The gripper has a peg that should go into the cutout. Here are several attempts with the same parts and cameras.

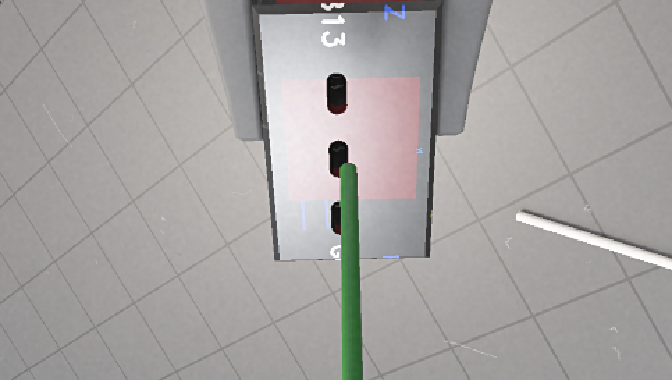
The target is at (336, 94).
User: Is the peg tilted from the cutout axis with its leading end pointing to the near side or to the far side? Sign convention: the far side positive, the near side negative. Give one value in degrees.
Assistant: -5.5
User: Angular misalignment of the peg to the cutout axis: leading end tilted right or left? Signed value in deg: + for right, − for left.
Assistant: 0.5
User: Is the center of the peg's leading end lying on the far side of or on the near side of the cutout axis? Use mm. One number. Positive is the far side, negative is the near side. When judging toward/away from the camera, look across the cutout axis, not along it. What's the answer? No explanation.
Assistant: 3
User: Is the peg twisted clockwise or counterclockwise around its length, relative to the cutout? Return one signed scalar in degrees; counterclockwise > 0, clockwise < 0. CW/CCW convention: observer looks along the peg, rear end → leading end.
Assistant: 0.0
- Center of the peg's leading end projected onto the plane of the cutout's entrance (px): (346, 108)
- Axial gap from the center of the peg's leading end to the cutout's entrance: 25 mm

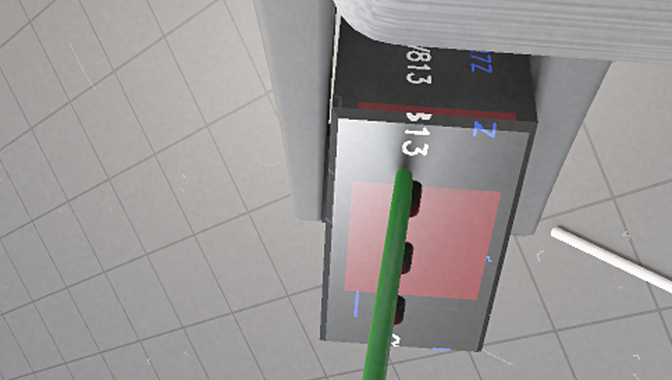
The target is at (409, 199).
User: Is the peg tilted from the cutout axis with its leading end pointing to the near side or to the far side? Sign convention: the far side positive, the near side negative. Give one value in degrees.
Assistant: 0.7
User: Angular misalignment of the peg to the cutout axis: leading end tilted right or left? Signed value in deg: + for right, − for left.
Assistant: 5.2
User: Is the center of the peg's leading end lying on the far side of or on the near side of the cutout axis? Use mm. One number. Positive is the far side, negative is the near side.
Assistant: -4
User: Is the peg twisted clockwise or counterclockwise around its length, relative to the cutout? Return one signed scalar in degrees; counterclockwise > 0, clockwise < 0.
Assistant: 4.1
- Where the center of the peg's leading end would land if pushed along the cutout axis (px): (403, 181)
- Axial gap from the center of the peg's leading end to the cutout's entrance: 1 mm

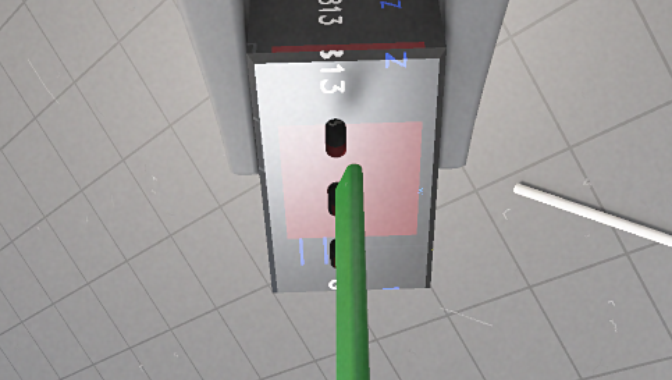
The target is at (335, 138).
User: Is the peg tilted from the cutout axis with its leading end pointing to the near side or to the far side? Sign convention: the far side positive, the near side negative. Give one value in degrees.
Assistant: -0.5
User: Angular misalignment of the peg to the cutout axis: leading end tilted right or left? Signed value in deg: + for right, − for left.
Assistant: 0.9
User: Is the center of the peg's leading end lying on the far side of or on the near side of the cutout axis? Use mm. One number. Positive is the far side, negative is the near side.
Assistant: -1
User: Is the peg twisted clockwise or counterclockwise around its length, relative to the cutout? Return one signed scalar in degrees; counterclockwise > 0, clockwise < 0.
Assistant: -22.4
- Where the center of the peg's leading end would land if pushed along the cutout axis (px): (346, 135)
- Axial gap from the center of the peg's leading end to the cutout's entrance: 14 mm

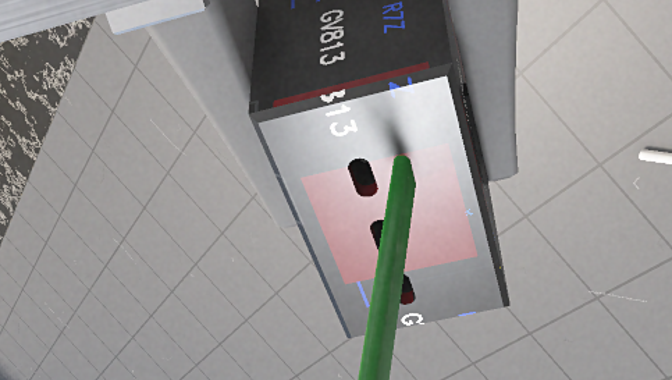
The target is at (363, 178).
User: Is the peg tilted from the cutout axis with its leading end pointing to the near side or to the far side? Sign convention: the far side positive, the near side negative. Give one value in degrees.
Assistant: -1.8
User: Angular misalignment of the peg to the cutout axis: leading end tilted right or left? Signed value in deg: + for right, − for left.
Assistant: 9.1
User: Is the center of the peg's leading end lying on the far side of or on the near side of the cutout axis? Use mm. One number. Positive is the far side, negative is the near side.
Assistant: -2
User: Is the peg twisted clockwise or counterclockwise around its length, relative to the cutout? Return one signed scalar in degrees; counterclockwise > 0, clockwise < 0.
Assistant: -2.6
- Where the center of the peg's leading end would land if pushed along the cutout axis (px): (404, 167)
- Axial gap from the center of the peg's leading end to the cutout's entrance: 1 mm

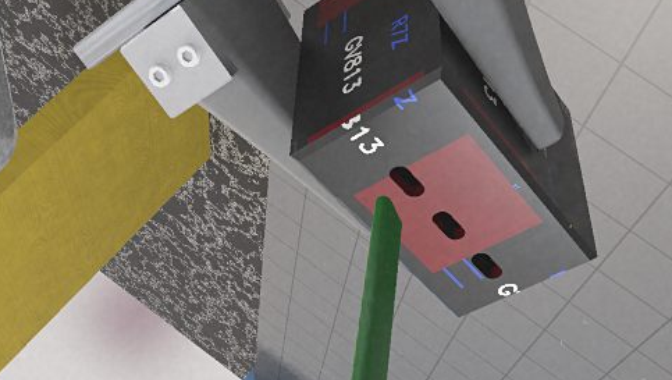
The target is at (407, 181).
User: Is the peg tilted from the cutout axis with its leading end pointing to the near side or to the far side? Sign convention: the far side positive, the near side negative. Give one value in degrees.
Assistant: 9.3
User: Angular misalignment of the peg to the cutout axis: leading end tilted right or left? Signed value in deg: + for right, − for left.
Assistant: 3.8
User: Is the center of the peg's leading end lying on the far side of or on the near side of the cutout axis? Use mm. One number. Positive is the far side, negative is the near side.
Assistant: -5
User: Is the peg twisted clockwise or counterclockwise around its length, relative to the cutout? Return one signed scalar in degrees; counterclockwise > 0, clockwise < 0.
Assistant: -12.8
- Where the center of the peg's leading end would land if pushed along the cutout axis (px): (388, 162)
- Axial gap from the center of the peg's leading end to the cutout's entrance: 14 mm

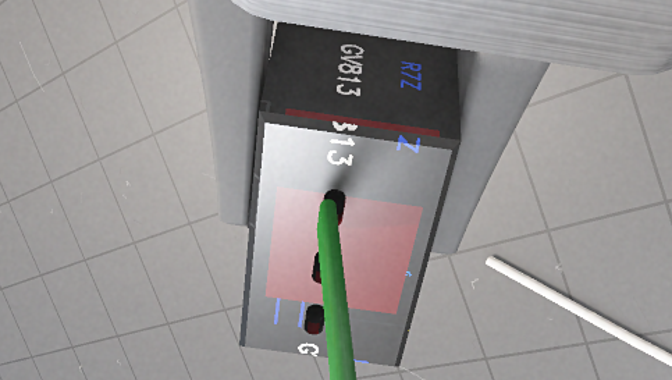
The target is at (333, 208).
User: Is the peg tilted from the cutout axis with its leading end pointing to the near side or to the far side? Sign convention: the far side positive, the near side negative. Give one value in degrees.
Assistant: 6.4
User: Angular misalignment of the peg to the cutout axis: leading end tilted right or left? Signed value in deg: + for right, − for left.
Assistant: -6.8
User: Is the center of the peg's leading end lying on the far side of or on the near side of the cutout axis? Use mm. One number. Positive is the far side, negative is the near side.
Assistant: 1
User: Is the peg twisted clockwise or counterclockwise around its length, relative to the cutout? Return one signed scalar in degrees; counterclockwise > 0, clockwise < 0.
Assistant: 0.7
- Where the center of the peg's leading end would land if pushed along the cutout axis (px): (326, 213)
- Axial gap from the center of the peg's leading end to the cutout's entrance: 1 mm
